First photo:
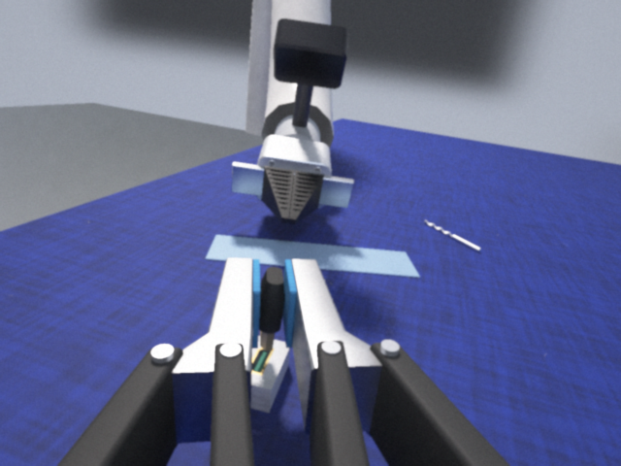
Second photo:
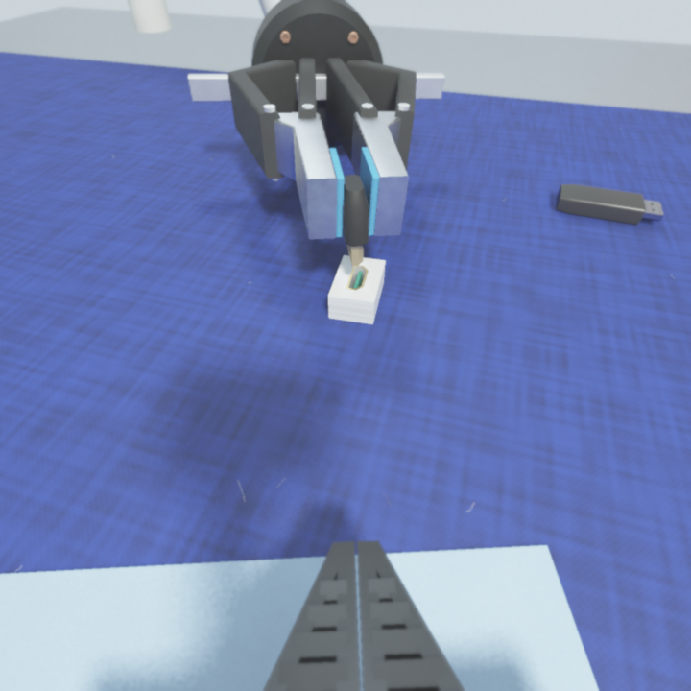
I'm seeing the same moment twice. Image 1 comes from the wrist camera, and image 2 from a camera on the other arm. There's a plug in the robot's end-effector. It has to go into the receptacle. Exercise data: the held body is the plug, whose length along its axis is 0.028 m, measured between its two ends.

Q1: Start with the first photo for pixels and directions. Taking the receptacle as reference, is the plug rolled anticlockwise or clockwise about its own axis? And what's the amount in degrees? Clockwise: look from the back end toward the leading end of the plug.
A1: 20 degrees anticlockwise
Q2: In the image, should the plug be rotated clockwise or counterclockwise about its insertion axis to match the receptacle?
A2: clockwise
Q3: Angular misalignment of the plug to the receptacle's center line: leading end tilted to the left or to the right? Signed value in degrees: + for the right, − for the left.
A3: -2
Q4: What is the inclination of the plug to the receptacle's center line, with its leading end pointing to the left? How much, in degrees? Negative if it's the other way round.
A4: 2
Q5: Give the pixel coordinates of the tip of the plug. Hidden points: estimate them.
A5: (265, 338)
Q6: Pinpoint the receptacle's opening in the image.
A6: (260, 359)
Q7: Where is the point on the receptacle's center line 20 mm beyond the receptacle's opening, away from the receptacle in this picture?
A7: (264, 317)
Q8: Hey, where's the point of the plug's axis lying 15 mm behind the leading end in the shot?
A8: (270, 306)
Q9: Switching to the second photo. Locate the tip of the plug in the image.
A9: (355, 255)
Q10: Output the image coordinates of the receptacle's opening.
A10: (358, 277)
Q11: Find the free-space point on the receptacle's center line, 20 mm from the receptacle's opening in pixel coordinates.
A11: (359, 233)
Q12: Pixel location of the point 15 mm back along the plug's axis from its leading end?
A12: (354, 219)
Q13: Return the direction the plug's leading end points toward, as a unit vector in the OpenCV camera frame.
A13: [0.04, 0.70, 0.71]
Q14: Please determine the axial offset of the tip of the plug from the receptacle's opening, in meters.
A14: 0.0106
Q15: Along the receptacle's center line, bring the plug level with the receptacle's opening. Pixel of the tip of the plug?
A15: (354, 277)
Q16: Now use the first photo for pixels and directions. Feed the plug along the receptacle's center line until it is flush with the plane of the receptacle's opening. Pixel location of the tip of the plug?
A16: (263, 359)
